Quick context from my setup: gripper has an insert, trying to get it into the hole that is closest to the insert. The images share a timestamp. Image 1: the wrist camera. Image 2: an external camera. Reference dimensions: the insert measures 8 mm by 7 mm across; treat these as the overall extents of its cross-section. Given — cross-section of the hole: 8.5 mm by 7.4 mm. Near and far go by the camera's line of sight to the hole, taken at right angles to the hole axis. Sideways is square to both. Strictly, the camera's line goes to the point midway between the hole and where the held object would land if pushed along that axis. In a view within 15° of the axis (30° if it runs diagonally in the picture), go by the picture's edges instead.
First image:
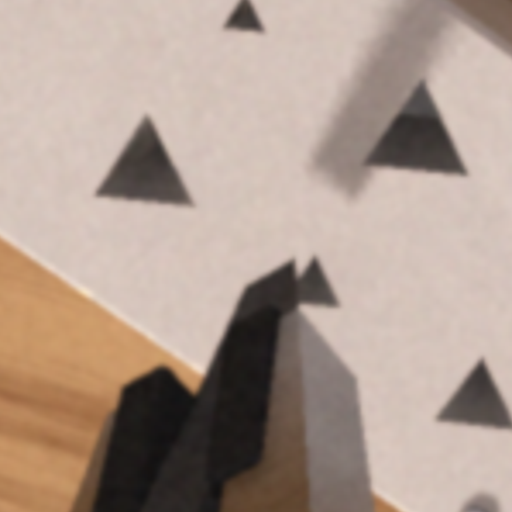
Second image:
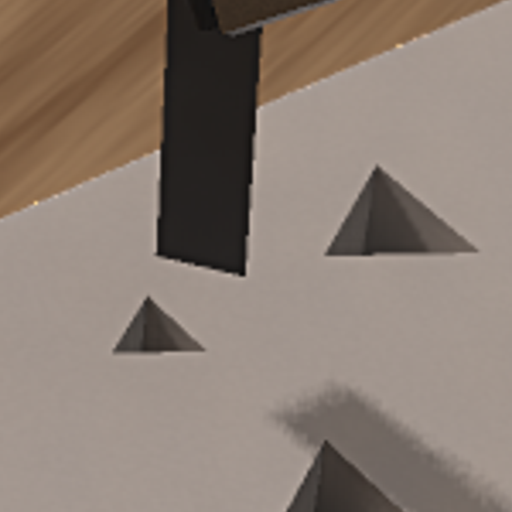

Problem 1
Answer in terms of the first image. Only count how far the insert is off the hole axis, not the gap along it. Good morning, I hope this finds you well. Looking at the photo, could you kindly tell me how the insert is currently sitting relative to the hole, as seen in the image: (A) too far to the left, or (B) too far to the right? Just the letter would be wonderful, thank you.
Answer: A

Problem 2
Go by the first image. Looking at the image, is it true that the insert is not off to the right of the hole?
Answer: Yes

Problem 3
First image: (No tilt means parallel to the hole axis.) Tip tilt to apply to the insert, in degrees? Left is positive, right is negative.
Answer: -4°

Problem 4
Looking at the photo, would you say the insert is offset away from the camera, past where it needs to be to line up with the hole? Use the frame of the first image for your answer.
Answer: No

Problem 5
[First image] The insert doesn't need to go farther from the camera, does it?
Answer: Yes, it does.

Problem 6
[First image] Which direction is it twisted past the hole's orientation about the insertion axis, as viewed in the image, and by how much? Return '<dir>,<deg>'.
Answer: clockwise,24

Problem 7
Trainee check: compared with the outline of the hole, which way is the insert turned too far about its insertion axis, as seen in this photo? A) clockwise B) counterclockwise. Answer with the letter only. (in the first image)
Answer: A
